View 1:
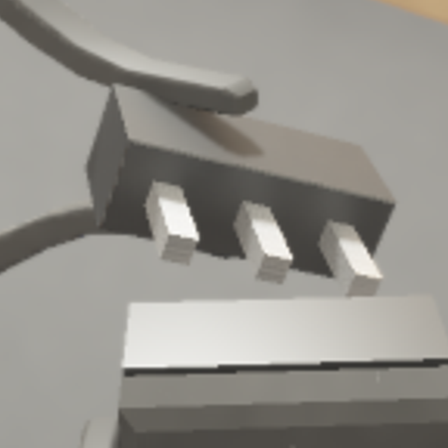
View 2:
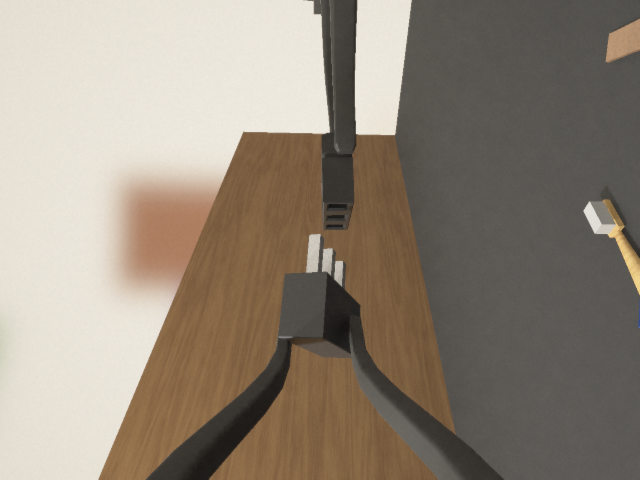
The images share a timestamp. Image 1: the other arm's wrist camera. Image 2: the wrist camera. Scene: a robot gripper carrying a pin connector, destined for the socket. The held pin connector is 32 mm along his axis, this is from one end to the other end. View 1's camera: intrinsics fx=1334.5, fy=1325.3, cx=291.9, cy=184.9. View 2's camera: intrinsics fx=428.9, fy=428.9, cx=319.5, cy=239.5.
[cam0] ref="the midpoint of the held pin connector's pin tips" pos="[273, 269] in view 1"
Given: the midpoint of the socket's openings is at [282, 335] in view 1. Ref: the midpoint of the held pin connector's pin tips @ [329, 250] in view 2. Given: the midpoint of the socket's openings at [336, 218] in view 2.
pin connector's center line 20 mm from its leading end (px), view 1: [242, 194]
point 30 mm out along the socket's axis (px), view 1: [270, 228]
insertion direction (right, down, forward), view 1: [0.06, 0.37, -0.93]
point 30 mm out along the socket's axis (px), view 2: [339, 307]
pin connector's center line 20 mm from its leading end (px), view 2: [325, 309]
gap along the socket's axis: 11 mm
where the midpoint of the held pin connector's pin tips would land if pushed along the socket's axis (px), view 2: [328, 217]
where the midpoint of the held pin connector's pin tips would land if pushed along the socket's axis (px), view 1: [278, 312]

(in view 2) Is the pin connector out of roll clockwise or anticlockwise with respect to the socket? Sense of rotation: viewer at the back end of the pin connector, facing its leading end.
anticlockwise

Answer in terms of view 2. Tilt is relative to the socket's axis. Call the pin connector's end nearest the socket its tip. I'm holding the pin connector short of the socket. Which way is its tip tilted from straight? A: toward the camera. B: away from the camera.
B

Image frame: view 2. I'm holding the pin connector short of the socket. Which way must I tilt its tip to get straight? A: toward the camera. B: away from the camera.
A

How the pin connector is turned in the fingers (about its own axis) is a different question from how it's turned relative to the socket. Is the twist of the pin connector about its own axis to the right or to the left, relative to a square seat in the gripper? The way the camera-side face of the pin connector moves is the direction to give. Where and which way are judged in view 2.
left

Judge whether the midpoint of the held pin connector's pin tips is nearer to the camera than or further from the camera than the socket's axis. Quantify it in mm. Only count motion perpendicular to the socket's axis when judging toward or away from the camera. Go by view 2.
0 mm

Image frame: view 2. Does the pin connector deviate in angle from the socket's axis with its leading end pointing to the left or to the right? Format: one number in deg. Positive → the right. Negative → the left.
5

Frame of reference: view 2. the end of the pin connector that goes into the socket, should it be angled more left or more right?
left

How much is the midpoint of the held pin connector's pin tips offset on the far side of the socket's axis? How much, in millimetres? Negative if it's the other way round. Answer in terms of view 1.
-3

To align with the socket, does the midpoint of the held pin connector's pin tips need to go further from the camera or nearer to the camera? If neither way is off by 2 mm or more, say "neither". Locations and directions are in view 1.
further
